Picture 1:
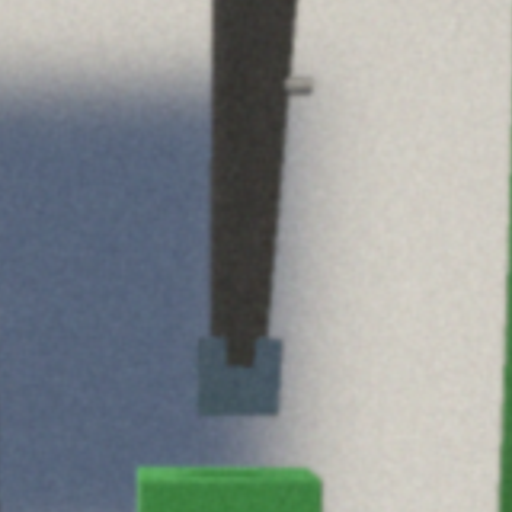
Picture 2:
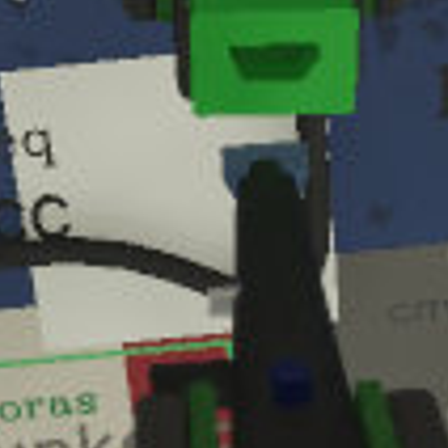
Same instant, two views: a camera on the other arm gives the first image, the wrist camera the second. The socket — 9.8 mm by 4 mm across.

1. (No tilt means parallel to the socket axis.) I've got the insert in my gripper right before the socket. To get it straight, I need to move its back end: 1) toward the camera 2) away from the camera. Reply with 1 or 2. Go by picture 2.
2

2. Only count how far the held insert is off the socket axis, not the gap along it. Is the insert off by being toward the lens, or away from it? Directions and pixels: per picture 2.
Away from the lens, 8.0 mm.

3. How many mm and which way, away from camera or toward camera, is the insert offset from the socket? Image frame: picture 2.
8.0 mm away from the camera.

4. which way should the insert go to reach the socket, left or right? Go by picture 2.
right
